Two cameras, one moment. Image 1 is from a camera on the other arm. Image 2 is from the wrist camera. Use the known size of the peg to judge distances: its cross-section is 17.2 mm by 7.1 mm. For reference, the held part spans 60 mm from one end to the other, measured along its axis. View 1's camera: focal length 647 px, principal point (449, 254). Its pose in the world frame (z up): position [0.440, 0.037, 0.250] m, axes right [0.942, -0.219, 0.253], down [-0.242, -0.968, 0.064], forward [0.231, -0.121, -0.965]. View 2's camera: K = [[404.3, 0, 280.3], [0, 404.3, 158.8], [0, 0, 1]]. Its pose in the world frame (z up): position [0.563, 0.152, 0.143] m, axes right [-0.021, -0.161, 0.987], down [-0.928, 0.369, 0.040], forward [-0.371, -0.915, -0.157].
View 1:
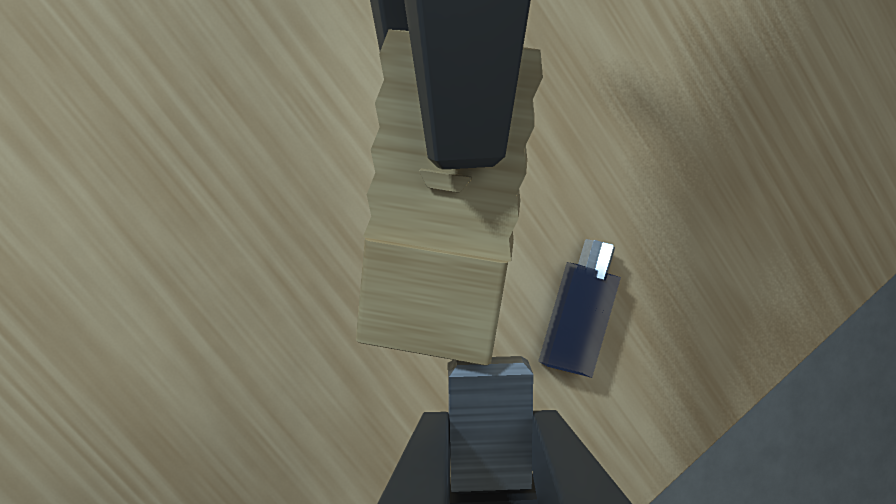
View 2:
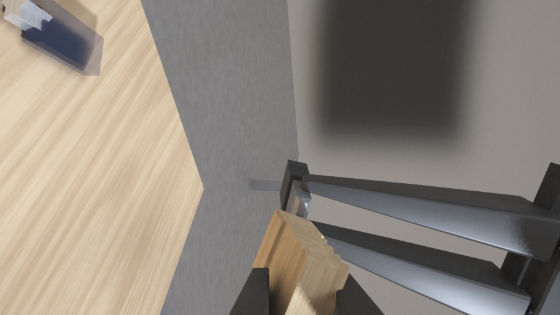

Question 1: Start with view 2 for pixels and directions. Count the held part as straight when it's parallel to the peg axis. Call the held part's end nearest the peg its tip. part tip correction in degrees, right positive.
8

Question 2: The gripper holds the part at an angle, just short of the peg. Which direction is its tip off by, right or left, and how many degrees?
Left, 8 degrees
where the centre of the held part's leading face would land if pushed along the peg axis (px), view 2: (282, 240)

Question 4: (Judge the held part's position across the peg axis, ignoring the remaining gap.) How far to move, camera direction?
10.2 mm toward the camera.

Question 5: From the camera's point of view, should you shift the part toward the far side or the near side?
The near side
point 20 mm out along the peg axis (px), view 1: (489, 267)
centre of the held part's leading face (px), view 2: (282, 244)
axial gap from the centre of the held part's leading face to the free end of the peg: 4.0 mm

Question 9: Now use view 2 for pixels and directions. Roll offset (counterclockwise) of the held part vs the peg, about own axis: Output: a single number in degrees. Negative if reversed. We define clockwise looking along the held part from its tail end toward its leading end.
-9

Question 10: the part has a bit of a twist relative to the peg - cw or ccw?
cw
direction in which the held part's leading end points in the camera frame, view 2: [-0.13, -0.10, 0.99]
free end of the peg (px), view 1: (489, 360)
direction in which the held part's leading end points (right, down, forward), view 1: [-0.13, 0.94, 0.33]
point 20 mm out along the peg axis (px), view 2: (302, 235)

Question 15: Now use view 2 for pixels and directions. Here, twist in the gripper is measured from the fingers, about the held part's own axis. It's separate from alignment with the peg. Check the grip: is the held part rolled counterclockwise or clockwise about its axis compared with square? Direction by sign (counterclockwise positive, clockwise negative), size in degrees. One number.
-23

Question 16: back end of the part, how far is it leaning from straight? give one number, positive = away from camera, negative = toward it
-6°

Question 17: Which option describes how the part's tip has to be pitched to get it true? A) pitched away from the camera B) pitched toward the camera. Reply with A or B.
B
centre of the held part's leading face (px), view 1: (428, 335)

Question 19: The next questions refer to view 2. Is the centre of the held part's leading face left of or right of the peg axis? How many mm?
left, 8.7 mm
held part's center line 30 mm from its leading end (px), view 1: (446, 199)
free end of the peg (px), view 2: (299, 216)
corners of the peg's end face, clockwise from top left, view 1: (456, 358), (520, 355), (523, 362), (457, 365)
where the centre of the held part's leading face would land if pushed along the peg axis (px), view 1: (429, 353)
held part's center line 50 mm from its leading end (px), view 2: (304, 293)

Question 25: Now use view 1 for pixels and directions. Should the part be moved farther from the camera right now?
No

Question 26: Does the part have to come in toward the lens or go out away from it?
in
